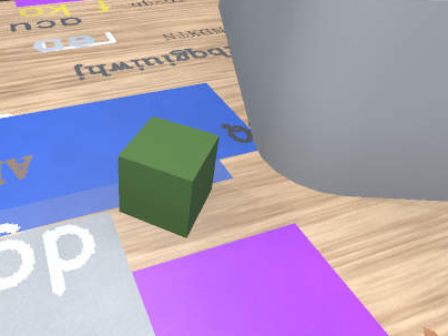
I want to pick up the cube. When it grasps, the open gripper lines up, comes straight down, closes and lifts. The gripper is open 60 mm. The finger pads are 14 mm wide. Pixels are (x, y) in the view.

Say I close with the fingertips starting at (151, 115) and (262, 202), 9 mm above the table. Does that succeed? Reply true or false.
false
